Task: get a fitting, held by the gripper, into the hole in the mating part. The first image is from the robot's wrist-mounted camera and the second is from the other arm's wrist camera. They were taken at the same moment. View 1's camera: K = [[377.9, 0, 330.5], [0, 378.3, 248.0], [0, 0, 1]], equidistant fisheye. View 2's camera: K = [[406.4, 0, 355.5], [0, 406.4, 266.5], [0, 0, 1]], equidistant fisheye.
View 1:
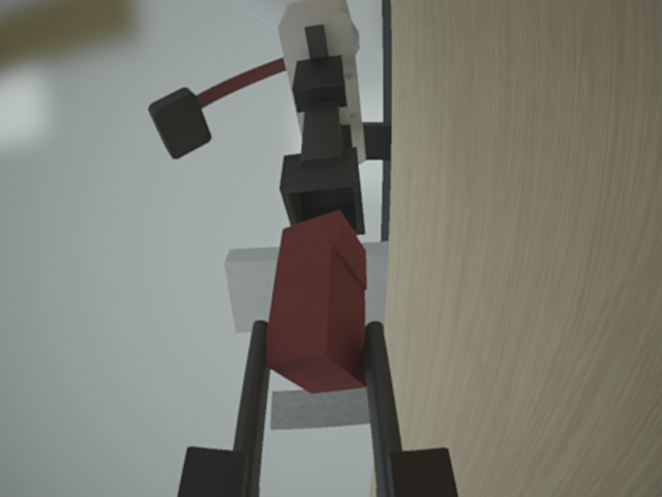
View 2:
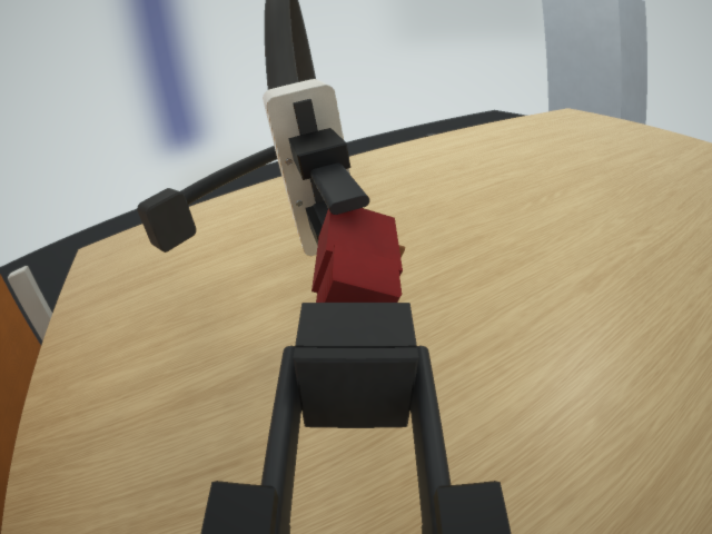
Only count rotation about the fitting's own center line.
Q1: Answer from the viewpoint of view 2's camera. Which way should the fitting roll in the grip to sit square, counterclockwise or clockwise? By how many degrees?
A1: counterclockwise, 27.9°
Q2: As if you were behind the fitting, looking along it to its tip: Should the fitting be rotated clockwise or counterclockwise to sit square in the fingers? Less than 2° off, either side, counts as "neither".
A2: clockwise
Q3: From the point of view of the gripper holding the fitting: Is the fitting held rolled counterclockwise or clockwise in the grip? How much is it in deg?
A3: counterclockwise, 27.9°
